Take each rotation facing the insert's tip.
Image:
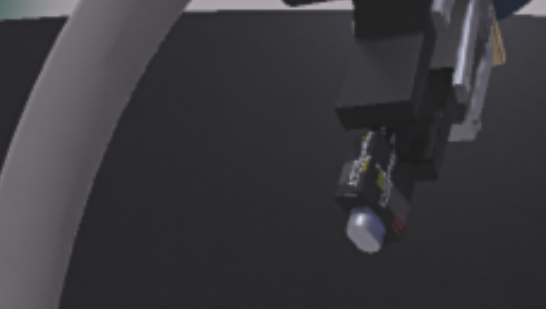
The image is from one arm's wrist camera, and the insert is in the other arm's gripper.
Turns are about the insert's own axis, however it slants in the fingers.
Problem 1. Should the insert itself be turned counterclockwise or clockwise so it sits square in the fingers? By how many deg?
clockwise, 15°
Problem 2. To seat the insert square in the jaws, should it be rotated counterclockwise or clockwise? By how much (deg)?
clockwise, 15°
